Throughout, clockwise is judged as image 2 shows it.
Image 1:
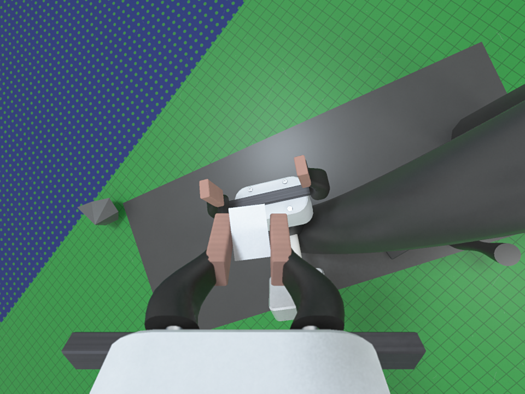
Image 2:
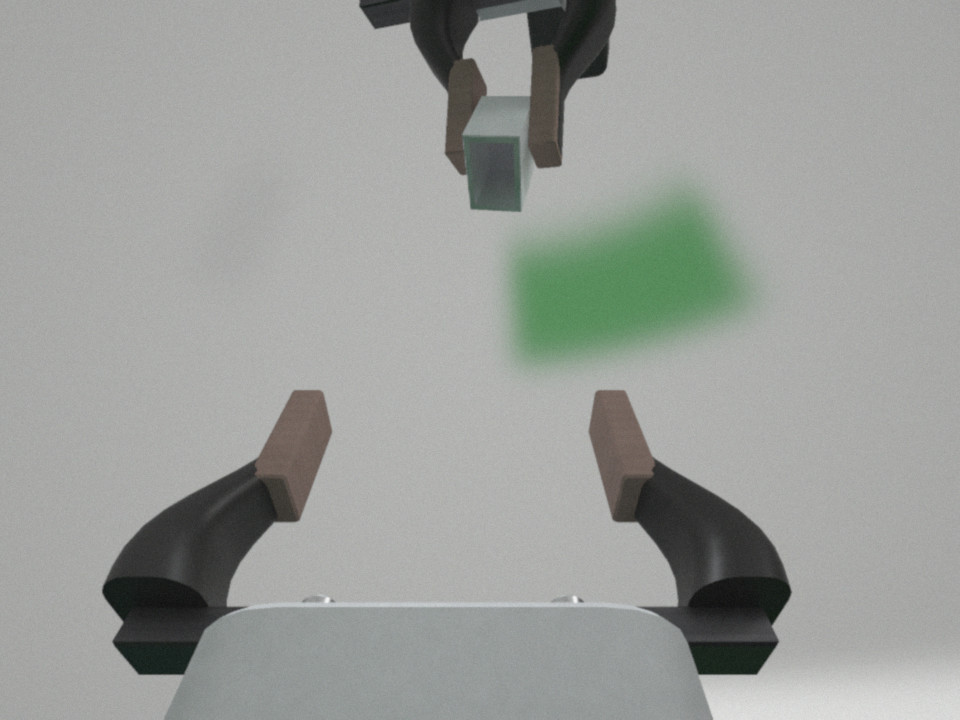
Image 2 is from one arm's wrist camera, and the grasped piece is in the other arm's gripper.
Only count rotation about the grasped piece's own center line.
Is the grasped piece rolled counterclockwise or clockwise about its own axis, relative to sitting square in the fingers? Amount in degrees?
7 degrees clockwise
